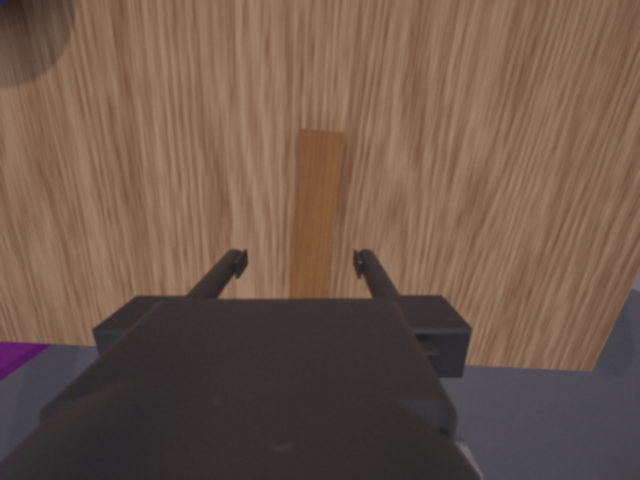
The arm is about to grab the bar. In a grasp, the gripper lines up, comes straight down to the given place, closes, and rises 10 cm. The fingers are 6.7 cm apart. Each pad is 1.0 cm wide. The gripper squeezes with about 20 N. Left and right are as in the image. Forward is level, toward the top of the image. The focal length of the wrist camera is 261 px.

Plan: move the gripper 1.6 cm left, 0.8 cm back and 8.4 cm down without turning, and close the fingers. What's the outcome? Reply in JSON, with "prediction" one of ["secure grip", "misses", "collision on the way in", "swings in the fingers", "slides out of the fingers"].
{"prediction": "collision on the way in"}
